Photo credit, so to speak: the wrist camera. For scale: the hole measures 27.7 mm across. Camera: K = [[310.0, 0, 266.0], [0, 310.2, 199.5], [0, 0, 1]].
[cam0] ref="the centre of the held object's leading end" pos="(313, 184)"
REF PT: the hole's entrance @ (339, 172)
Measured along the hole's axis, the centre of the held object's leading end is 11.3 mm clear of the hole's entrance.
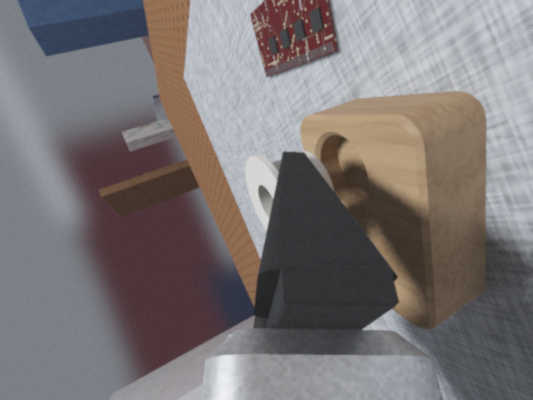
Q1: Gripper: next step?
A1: Shift the held object 1.1 mm nearer to the camera. Then guide it straight in.
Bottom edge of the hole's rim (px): (353, 206)
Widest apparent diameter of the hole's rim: 74 px
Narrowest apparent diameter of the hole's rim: 42 px
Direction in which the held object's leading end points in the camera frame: [0.87, -0.37, 0.32]
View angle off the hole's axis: 57°
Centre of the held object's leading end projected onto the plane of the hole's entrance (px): (337, 173)
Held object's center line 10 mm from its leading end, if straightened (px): (289, 194)
